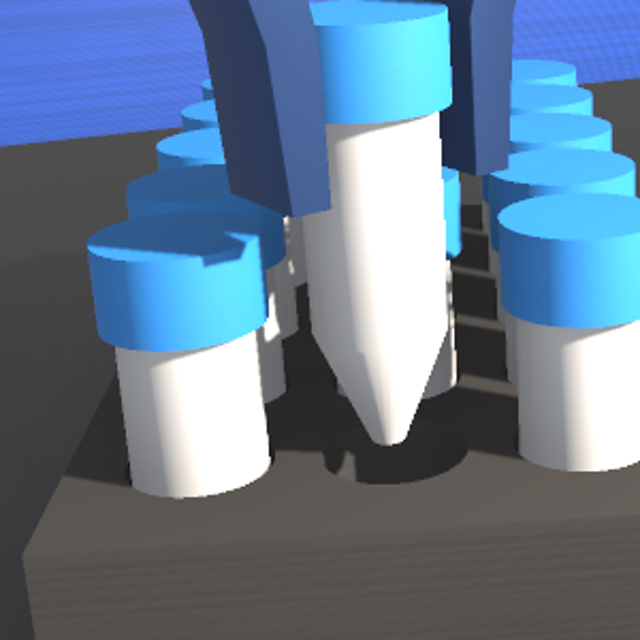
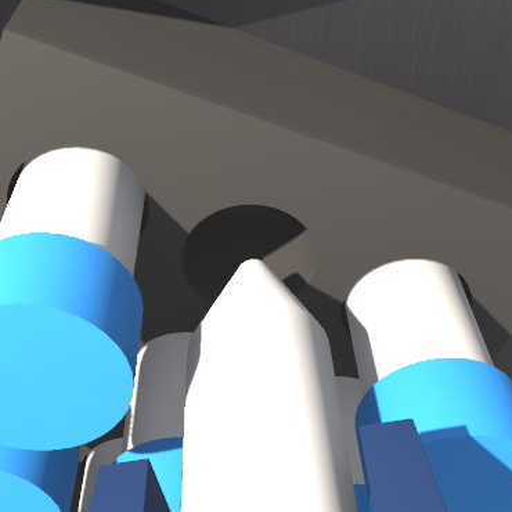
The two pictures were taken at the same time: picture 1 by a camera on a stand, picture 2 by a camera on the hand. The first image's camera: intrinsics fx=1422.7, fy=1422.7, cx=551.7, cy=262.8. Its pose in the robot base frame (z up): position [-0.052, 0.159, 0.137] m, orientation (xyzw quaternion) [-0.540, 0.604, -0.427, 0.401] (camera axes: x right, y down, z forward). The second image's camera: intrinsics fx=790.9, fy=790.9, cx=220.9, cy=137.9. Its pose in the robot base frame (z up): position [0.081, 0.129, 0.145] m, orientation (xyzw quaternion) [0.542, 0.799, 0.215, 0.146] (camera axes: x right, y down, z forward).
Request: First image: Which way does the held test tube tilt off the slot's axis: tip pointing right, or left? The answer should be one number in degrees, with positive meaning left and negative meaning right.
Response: 0
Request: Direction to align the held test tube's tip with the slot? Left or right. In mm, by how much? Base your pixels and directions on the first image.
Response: 1 mm right
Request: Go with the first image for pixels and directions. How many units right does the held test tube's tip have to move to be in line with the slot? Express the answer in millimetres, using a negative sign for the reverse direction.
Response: 1
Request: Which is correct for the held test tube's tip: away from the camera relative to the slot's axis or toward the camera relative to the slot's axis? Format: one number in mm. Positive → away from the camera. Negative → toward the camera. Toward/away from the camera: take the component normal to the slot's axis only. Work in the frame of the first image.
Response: 0
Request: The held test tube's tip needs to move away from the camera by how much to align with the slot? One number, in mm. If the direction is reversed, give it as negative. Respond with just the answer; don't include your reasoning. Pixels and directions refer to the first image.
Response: 0
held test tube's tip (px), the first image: [388, 437]
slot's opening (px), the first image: [395, 450]
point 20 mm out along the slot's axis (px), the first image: [387, 337]
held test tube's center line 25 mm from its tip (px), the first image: [378, 294]
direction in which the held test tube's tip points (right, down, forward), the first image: [0.03, 0.95, 0.32]
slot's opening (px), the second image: [249, 260]
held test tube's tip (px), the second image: [253, 271]
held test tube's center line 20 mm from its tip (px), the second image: [258, 355]
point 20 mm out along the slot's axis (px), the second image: [253, 341]
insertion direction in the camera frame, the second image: [0.00, -0.50, 0.86]
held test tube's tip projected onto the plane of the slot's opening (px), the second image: [253, 263]
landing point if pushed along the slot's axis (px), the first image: [389, 450]
